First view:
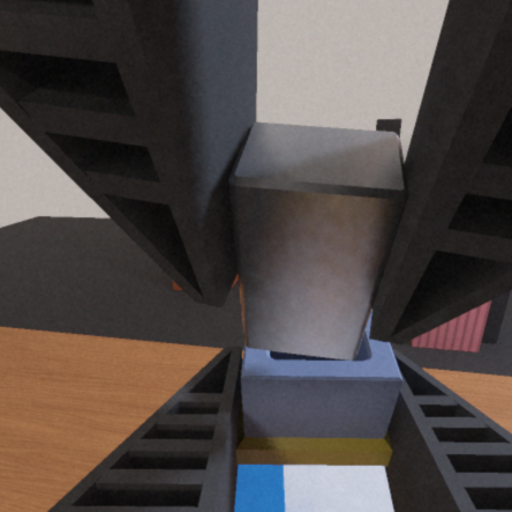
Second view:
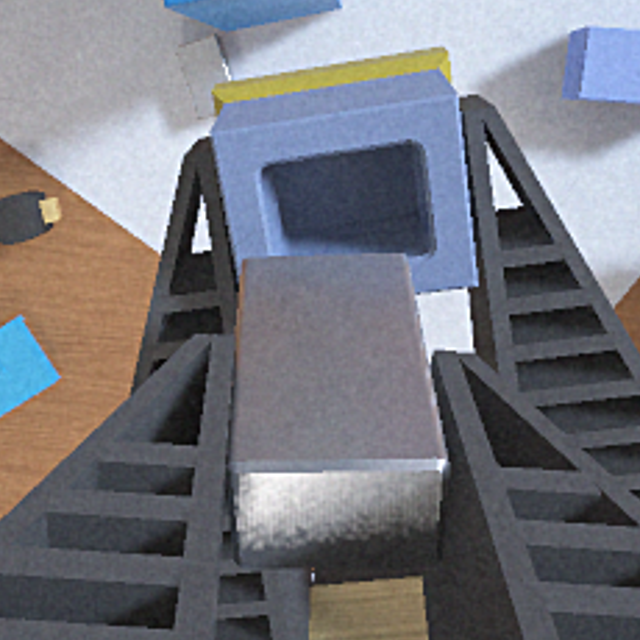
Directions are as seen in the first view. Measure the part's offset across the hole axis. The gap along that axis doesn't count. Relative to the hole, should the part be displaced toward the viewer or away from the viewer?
Away from the viewer

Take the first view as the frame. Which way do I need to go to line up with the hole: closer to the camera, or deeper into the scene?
Deeper into the scene.

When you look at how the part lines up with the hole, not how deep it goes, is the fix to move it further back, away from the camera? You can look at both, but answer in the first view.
Yes

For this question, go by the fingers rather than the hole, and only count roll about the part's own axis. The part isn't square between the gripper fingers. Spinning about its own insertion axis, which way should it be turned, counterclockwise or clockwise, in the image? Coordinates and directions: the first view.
clockwise

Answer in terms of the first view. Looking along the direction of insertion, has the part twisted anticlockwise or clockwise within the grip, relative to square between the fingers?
anticlockwise

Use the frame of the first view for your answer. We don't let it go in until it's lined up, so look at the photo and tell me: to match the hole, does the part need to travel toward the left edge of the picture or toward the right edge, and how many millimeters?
Toward the right edge, 2 mm

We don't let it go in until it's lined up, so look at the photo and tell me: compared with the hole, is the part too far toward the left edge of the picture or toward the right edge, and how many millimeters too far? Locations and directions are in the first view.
Toward the left edge, 2 mm

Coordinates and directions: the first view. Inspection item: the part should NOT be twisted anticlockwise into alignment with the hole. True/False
False

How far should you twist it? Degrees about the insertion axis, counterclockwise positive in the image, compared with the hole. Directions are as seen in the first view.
+7

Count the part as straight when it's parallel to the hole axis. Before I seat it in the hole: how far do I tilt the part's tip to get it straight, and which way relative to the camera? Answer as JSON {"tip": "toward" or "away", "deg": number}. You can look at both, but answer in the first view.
{"tip": "toward", "deg": 13}

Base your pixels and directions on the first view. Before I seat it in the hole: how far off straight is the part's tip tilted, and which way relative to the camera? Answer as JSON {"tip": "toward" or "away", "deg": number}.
{"tip": "away", "deg": 13}

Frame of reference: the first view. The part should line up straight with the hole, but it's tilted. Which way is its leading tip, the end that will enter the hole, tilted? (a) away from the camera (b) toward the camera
a
